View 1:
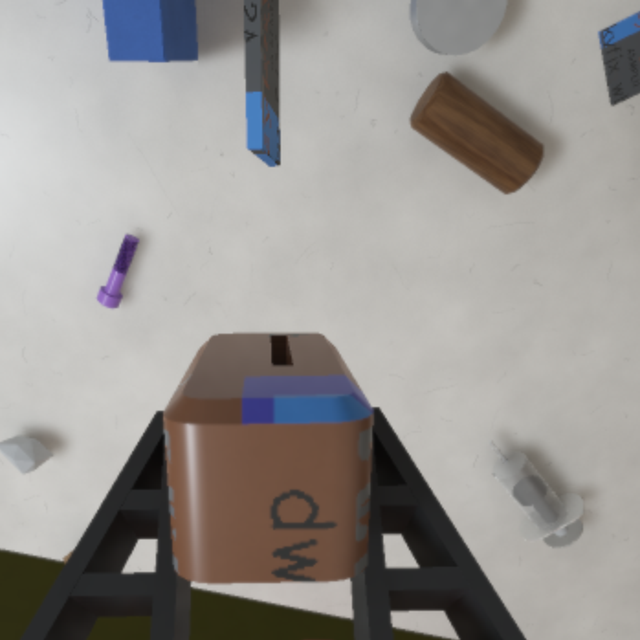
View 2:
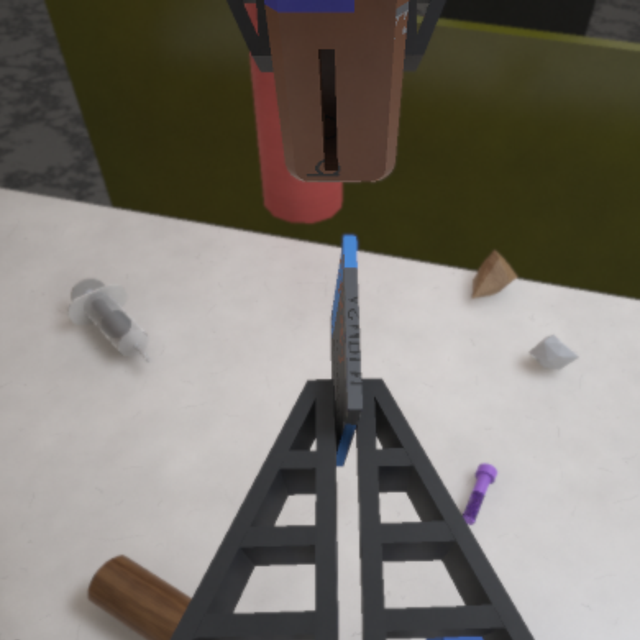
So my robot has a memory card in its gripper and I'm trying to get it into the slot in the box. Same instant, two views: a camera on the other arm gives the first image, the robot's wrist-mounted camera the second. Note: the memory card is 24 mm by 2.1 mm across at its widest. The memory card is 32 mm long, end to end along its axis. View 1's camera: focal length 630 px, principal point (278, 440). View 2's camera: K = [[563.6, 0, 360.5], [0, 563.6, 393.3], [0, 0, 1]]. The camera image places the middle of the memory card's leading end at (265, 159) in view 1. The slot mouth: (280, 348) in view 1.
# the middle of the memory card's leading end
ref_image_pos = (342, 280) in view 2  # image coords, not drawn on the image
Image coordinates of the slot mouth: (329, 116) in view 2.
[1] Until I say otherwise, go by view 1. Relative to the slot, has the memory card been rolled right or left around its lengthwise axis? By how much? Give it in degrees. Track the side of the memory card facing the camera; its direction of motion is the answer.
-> left, 7 degrees
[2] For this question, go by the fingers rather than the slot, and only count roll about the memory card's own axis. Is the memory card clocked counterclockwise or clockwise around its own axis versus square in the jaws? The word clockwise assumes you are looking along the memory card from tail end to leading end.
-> clockwise
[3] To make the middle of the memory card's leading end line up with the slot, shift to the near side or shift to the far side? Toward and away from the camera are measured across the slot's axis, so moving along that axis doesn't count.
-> near side
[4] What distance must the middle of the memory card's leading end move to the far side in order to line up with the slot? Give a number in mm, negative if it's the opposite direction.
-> -14
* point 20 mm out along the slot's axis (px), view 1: (279, 200)
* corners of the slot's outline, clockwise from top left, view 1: (270, 335), (287, 335), (293, 365), (272, 366)
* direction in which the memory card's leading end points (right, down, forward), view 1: [0.01, 0.95, 0.32]
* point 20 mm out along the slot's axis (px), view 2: (329, 196)
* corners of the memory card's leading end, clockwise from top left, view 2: (343, 234), (356, 235), (340, 317), (330, 317)
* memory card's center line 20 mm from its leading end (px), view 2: (344, 375)
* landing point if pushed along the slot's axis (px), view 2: (340, 176)
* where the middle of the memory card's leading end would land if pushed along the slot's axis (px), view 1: (268, 333)
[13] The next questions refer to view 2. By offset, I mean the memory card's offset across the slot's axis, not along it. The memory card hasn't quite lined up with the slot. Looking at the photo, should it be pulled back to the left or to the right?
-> It should be pulled back to the left.
